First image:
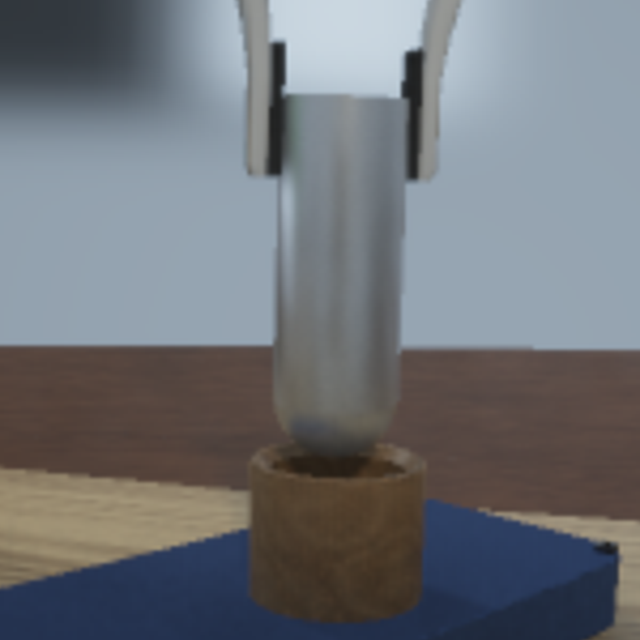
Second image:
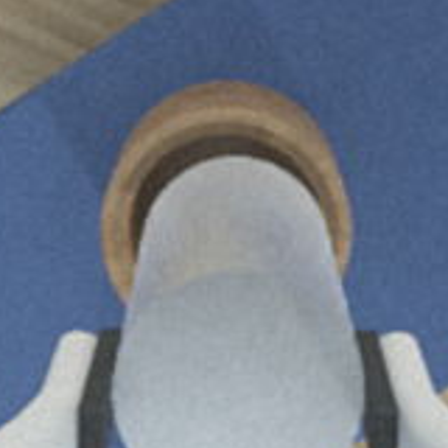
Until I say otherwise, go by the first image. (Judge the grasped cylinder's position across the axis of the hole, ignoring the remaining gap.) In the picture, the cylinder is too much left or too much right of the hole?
Too much left
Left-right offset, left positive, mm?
0.9 mm
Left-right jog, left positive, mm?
-0.9 mm
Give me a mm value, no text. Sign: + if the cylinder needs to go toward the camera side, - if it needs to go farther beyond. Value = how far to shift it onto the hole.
-1.2
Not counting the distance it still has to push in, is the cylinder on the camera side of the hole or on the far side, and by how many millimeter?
On the camera side, 1.2 mm.
